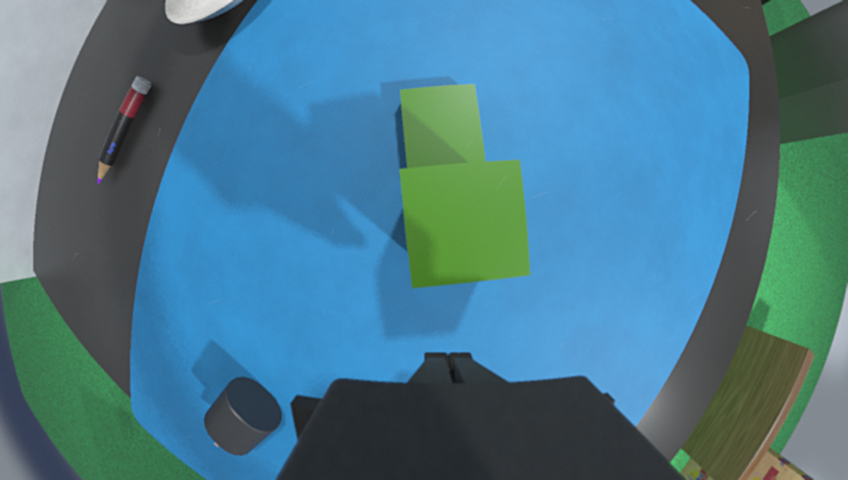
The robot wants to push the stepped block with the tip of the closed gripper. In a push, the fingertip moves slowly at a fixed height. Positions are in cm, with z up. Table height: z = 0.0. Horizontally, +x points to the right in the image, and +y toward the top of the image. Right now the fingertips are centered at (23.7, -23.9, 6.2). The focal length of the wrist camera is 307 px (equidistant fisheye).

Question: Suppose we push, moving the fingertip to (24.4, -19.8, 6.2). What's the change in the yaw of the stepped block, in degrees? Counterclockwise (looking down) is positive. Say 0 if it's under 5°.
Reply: 0

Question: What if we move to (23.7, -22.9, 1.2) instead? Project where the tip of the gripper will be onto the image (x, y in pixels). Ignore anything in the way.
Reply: (442, 303)

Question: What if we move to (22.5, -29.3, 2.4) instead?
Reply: (420, 411)
